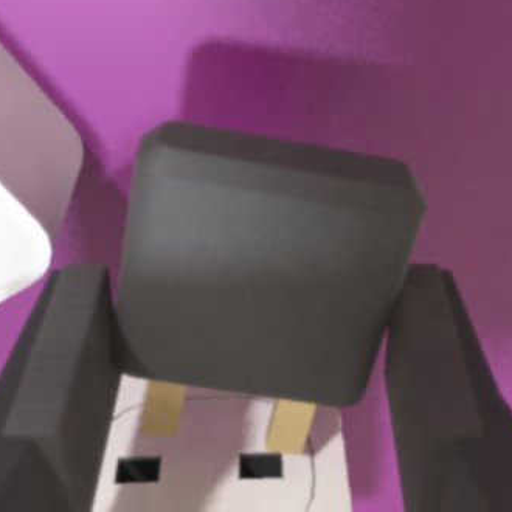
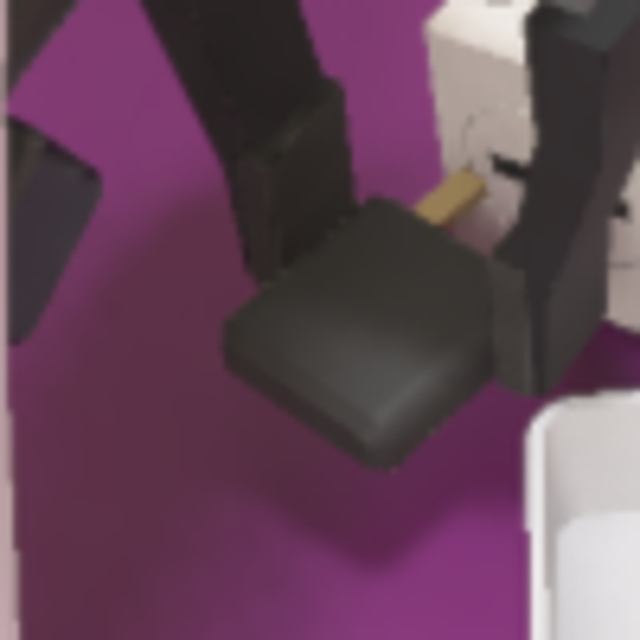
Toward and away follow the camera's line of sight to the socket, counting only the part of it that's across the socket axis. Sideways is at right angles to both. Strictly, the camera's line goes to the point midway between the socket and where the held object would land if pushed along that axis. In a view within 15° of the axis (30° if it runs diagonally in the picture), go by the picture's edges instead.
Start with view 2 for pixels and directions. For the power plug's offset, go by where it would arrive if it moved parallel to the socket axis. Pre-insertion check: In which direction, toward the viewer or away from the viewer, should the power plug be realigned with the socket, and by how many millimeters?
Toward the viewer, 2.3 mm
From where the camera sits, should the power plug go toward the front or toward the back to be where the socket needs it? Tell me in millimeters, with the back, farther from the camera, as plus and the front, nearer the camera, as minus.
-2.3 mm
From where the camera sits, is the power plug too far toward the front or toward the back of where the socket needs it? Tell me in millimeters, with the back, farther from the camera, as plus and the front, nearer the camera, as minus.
+2.3 mm
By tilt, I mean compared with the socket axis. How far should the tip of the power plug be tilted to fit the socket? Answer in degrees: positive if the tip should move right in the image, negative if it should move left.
-9.1°
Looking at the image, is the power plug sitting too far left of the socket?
Yes
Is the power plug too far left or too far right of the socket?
left
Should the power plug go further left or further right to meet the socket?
right
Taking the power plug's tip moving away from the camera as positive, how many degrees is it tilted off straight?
-7.2°
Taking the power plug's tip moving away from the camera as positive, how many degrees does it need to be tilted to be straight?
7.2°
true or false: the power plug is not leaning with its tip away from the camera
true
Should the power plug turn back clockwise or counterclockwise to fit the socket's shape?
counterclockwise
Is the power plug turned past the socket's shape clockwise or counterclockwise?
clockwise
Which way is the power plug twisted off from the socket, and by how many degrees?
Clockwise, 2.3°
